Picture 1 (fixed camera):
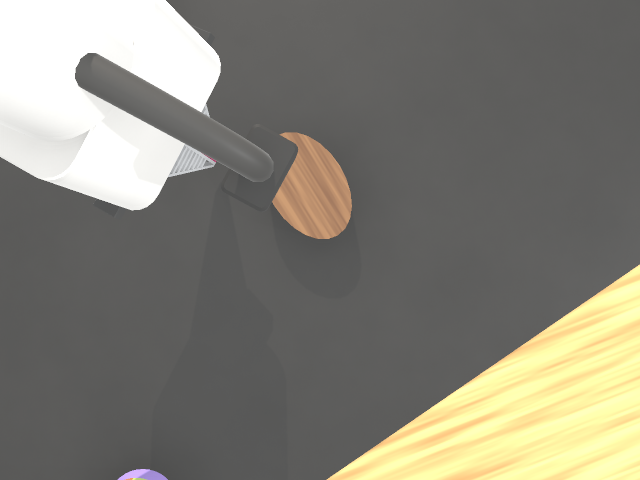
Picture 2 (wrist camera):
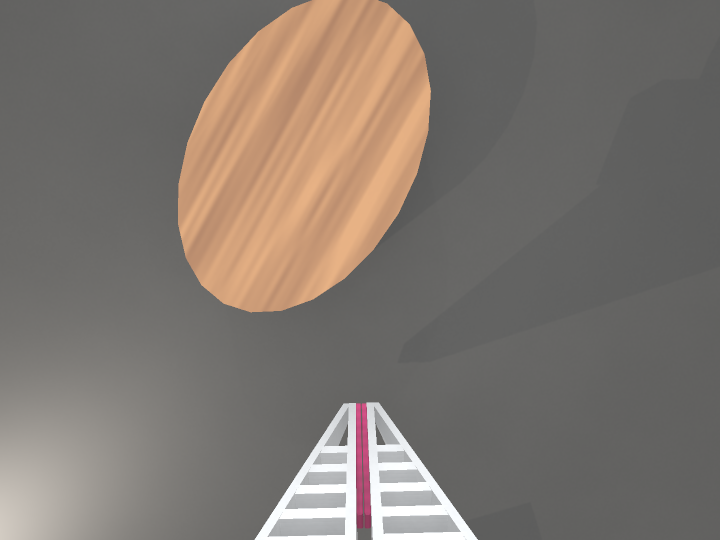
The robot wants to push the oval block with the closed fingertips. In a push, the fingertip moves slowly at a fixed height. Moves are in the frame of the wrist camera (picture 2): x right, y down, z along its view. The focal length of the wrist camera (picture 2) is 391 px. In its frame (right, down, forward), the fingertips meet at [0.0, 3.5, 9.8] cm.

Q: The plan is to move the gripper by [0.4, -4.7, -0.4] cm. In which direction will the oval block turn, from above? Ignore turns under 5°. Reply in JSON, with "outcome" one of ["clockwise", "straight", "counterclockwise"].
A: {"outcome": "counterclockwise"}

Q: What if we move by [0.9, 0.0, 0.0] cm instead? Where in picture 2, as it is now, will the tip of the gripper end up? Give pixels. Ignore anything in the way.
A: [397, 409]
